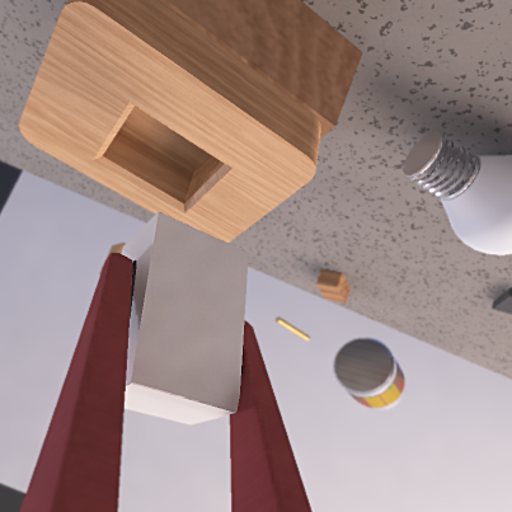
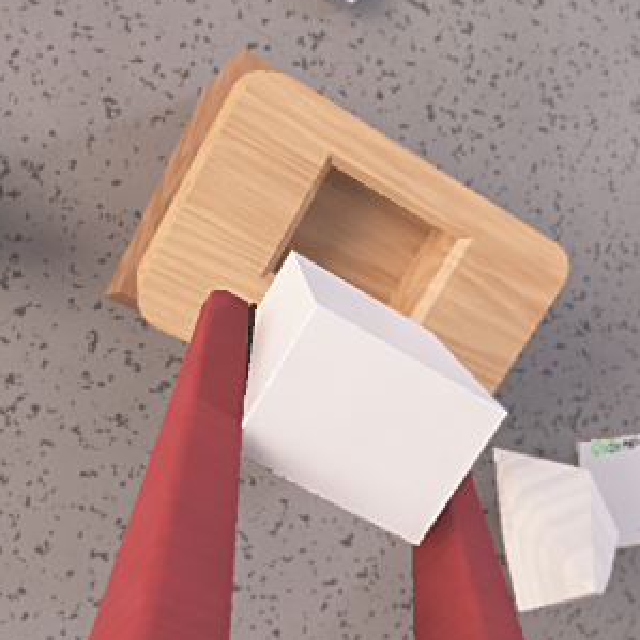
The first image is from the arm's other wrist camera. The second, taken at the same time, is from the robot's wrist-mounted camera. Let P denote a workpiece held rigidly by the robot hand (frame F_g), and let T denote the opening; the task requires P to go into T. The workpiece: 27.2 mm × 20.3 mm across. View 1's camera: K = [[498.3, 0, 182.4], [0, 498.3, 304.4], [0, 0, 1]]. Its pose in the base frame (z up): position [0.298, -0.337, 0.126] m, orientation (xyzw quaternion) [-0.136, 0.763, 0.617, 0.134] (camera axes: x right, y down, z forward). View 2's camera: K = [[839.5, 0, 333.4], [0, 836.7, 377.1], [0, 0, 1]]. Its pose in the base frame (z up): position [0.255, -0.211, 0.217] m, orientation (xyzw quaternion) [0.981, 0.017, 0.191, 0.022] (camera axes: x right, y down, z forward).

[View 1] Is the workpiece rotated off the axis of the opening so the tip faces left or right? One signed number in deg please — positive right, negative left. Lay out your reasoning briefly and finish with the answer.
Tip at (184, 248)
30 mm back along its center line: (171, 353)
If it were straight, that would be at (157, 348)
The difference has a component of 15.5 px right
At about 4.17 px/mm, that's 15.5 / 4.17 = 3.7 mm
Its back end leans asin(3.7 / 30) = 7° that way, so its tip points left
Final answer: -7
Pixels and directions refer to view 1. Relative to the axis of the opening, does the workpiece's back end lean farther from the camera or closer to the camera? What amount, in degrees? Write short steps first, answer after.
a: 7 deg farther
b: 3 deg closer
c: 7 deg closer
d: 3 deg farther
Tip at (184, 248)
30 mm back along its center line: (171, 353)
If it were straight, that would be at (157, 348)
The difference has a component of 2.5 px farther from the camera
At about 1.73 px/mm, that's 2.5 / 1.73 = 1.4 mm
Its back end leans asin(1.4 / 30) = 3° that way, so its tip points closer to the camera
Final answer: d
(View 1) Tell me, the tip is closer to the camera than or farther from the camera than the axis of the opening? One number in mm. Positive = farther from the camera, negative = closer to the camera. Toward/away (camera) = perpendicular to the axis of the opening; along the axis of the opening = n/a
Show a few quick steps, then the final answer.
View 1: tip at (184, 248), opening at (160, 164)
View 2: tip at (330, 343), opening at (368, 258)
Let g be the gap along the axis, d the offset away from view 1's camera, and s the offset to the right in view 1
s ≈ 14.0 mm
In view 1 it looks 18.2 mm out along the axis: 0.72 g + 0.69 d - 0.04 s = 18.2
In view 2 it looks 14.8 mm across the axis (down is positive): -0.88 d + 0.47 s = 14.8
Solving: g = 35.0 mm, d = -9.3 mm
Final answer: -9.3
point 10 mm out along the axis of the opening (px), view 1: (152, 187)
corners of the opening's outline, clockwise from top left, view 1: (132, 110), (223, 168), (182, 208), (100, 160)
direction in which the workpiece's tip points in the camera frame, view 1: [0.11, -0.89, 0.44]
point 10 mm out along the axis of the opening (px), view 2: (381, 269)
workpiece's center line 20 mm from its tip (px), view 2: (345, 376)
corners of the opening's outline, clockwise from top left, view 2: (334, 165), (460, 241), (399, 342), (272, 275)
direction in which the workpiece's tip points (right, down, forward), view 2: [-0.11, -0.29, 0.95]
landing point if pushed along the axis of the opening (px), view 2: (294, 290)
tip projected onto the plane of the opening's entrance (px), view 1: (210, 157)
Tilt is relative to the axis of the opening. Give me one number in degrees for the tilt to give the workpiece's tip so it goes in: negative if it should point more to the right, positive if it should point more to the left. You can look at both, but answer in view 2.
+6°
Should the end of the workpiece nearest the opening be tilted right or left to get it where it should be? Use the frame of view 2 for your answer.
left
